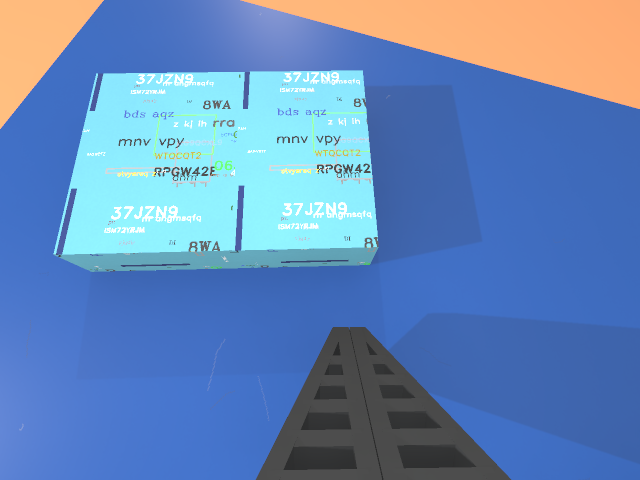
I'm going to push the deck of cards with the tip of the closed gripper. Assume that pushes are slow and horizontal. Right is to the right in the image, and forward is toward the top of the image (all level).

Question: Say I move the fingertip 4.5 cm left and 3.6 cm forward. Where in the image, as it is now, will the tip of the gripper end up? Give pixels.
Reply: (205, 236)

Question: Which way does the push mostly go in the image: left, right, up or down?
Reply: left

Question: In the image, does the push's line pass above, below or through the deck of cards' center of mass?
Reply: Below it

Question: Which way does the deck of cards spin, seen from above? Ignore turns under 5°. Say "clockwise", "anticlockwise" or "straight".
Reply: clockwise

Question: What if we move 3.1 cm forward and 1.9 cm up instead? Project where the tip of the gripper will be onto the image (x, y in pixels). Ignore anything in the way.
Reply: (351, 229)
